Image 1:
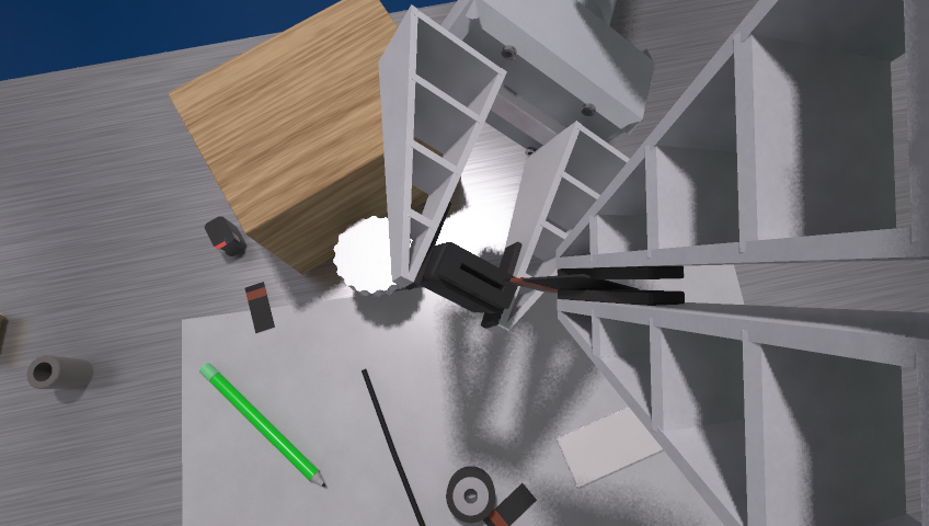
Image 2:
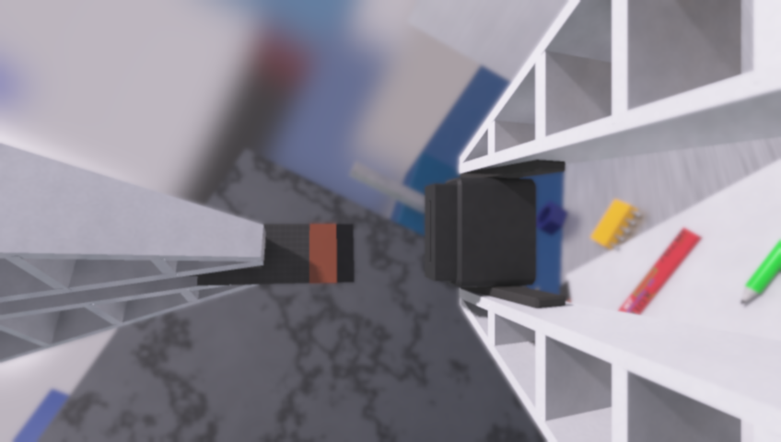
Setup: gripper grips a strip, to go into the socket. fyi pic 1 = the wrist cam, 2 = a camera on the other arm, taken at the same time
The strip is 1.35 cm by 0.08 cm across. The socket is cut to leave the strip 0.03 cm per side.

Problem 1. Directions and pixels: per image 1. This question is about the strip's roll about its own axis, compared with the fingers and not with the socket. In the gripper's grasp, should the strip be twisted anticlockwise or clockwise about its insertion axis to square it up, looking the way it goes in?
Anticlockwise
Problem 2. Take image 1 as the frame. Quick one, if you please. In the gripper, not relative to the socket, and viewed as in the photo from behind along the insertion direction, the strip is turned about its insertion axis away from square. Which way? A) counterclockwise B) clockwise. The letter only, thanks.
B
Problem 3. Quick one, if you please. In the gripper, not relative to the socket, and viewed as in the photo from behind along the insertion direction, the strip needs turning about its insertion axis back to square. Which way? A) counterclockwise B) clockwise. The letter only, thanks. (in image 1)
A
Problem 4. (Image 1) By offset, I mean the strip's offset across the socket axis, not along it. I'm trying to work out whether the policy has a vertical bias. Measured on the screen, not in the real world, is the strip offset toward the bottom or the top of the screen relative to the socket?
Bottom
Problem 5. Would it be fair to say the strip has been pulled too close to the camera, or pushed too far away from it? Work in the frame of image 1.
pushed
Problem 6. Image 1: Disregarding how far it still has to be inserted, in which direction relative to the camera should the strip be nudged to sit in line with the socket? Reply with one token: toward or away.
toward
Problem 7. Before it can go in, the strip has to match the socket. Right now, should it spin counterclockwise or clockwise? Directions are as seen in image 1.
clockwise
